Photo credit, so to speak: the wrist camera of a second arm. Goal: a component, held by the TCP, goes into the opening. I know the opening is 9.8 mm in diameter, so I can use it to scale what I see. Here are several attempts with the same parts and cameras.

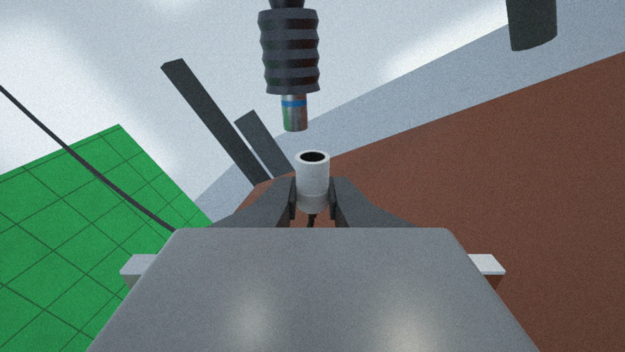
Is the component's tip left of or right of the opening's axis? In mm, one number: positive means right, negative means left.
-6.0
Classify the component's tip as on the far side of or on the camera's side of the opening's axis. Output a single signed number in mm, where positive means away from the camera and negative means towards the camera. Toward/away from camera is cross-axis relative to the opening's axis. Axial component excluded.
-5.9
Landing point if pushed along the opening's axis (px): (297, 163)
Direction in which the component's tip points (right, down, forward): [0.04, 0.88, 0.48]

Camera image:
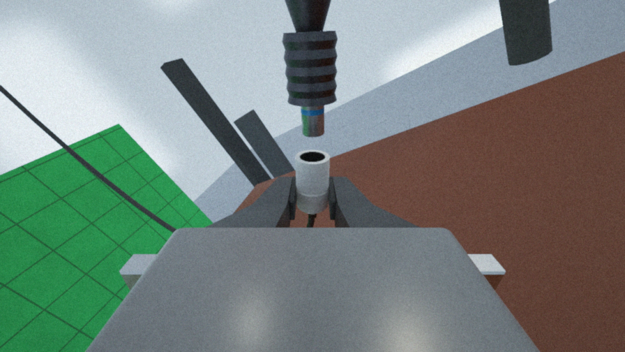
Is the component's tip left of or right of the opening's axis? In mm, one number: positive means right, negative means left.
+0.4
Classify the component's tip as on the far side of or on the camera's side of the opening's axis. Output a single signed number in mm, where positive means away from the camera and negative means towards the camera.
+1.6
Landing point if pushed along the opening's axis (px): (313, 154)
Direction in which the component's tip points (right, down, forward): [0.04, 0.85, 0.52]

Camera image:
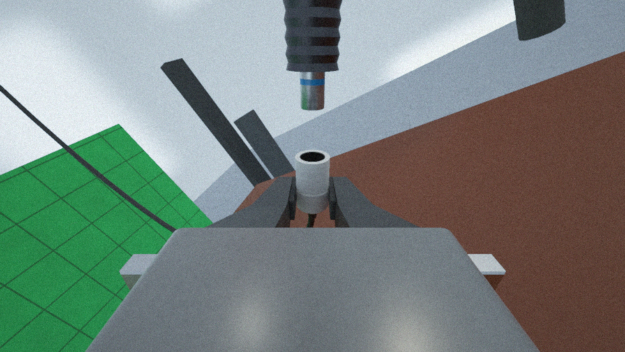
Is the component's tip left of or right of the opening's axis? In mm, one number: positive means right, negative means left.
0.0
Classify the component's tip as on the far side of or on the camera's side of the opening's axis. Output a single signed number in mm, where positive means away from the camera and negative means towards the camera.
0.0
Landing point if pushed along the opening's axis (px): (312, 156)
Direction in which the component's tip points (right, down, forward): [0.00, 0.88, 0.48]

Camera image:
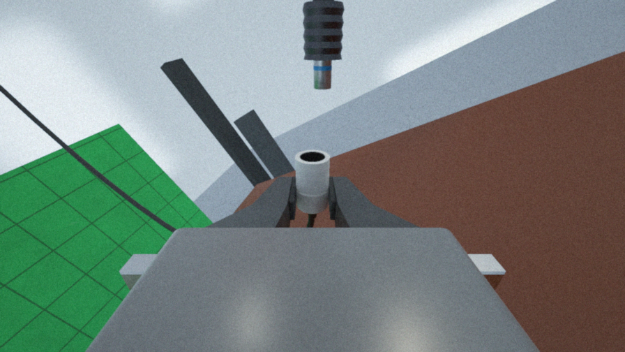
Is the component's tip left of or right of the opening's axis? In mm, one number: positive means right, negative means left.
+4.0
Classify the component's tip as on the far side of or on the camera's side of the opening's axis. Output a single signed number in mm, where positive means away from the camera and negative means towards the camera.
+34.7
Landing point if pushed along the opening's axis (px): (321, 129)
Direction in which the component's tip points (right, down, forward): [0.01, 0.87, 0.49]

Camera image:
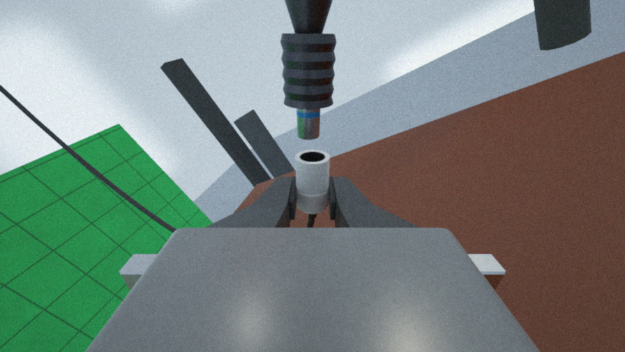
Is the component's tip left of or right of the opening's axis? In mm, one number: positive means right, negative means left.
-1.6
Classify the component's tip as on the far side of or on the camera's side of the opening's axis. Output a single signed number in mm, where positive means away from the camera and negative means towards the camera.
+0.4
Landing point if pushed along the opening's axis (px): (308, 156)
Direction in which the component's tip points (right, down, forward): [-0.01, 0.85, 0.53]

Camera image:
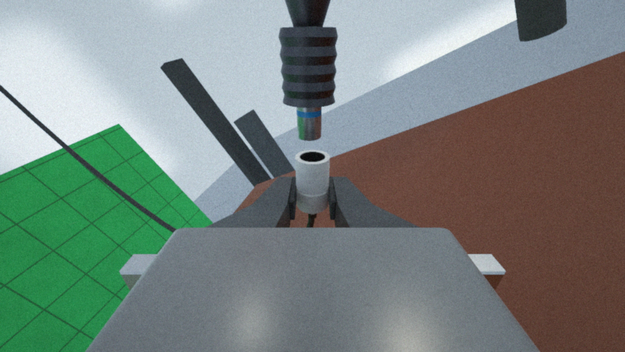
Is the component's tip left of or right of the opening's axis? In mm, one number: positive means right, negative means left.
-1.1
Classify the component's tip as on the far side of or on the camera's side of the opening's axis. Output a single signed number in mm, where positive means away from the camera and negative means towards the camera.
-4.3
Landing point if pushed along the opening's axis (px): (309, 161)
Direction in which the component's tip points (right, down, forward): [0.00, 0.86, 0.51]

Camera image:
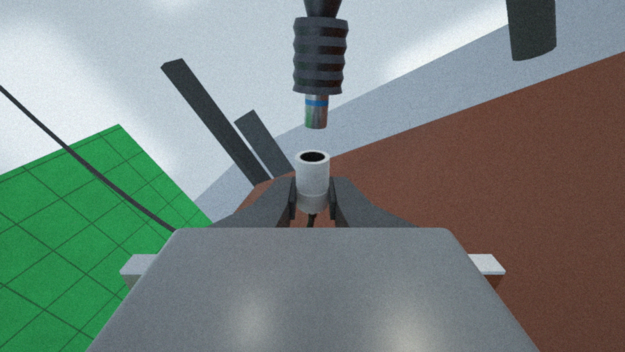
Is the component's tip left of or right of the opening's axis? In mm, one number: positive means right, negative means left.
+1.1
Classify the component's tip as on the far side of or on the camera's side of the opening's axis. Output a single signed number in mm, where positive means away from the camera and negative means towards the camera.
+0.9
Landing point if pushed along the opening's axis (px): (315, 155)
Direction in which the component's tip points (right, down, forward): [-0.05, 0.88, 0.47]

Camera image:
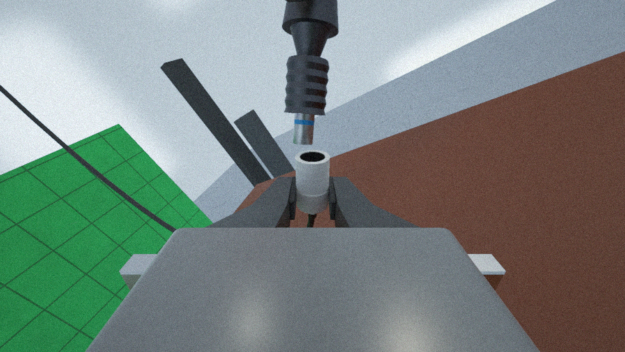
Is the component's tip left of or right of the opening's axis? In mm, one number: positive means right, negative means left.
-4.0
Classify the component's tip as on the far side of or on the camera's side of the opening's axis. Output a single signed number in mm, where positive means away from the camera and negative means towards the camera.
+10.6
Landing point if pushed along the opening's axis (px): (302, 146)
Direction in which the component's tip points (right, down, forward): [-0.08, 0.97, 0.22]
